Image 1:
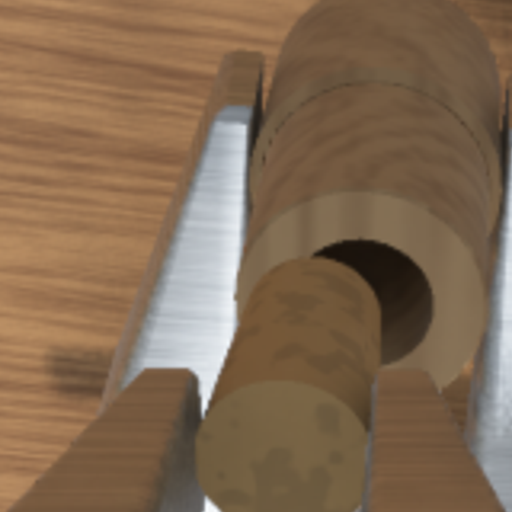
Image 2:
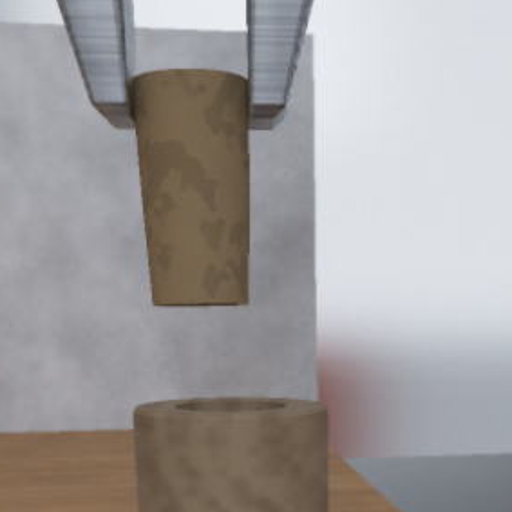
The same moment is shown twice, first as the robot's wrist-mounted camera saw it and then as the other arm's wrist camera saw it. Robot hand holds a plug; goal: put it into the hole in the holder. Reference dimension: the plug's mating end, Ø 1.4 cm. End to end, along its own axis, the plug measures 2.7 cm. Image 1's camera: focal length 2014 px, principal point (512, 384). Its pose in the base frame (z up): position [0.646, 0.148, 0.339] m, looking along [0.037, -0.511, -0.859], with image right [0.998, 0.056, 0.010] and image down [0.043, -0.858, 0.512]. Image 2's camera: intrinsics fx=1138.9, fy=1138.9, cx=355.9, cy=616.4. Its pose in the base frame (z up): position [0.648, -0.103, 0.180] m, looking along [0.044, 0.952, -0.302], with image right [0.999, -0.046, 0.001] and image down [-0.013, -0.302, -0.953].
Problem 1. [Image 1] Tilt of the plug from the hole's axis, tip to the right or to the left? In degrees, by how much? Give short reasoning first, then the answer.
Tip at (313, 318)
20 mm back along its center line: (292, 418)
If it were straight, that would be at (296, 427)
The difference has a component of 4.5 px to the left
At about 11.81 px/mm, that's 4.5 / 11.81 = 0.4 mm
Its tail end leans asin(0.4 / 20) = 1° that way, so its tip points to the right
So: Right, 1 degree
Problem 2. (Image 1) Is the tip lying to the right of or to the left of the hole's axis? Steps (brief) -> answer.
Tip at (313, 318), hole at (361, 305)
Gap along the axis ≈ 12.8 mm
Pushed straight in, it lands at (323, 259)
Its miss has a component of 43.7 px to the left
Scale that way ≈ 10.03 px/mm
Offset = 43.7 / 10.03 = 4.4 mm
So: Left
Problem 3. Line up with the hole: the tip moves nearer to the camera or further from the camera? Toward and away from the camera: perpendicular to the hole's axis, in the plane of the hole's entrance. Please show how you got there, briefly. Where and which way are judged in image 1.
Image 1: tip at (313, 318), hole at (361, 305)
Image 2: tip at (201, 304), hole at (230, 405)
Let g be the gap along the axis, d the offset away from image 1's camera, and s the offset to the right in image 1
s ≈ -4.4 mm
In image 1 it looks 1.8 mm out along the axis: 0.46 g + 0.89 d + 0.02 s = 1.8
In image 2 it looks 13.2 mm out along the axis: 1.0 g - 0.09 d - 0.02 s = 13.2
Solving: g = 12.7 mm, d = -4.4 mm
So: Further
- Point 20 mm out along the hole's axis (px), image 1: (349, 403)
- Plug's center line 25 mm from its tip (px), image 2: (191, 102)
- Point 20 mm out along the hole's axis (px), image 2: (225, 246)
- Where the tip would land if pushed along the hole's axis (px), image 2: (204, 402)
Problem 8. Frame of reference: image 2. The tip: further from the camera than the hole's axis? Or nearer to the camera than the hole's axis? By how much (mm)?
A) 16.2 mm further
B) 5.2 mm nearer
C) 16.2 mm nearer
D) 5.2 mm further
D
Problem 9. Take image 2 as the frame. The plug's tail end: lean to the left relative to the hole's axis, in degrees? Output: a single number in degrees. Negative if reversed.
1
